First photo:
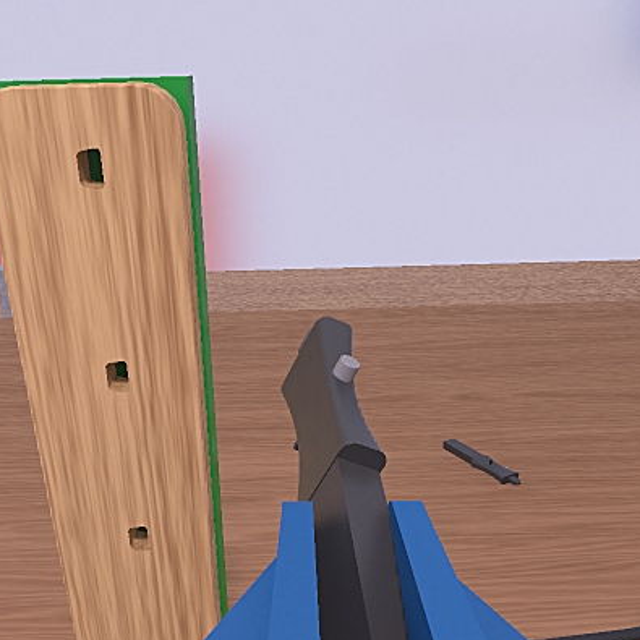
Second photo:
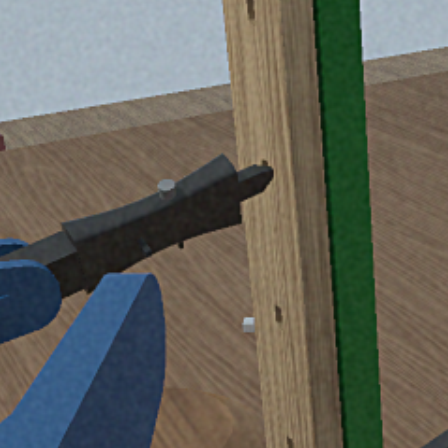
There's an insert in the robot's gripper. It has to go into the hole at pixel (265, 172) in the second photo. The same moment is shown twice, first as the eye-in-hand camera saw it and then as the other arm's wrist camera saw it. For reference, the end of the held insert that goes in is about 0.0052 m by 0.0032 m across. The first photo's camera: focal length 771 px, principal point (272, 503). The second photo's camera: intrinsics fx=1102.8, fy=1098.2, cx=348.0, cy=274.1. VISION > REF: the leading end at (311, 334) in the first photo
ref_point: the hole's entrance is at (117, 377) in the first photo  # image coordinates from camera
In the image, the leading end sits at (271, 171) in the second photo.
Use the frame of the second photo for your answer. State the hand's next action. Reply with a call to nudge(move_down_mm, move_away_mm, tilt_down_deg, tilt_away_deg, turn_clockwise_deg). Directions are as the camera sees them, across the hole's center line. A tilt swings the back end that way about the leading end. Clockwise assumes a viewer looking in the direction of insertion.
nudge(0.0, 35.8, -12, 0, -26)
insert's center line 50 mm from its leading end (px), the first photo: (352, 564)
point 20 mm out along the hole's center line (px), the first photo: (91, 422)
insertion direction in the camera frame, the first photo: [0.03, -0.50, 0.87]
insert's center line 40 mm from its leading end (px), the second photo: (64, 263)
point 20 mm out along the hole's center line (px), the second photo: (175, 190)
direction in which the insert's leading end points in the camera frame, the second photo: [0.83, -0.42, 0.37]
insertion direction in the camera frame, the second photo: [0.89, -0.22, 0.39]
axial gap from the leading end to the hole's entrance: 1.2 cm
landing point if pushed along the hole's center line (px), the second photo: (331, 159)
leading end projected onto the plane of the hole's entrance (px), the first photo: (309, 312)

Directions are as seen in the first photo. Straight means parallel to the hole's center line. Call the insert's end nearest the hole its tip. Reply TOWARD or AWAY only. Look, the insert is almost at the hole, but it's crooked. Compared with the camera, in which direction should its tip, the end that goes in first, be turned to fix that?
AWAY
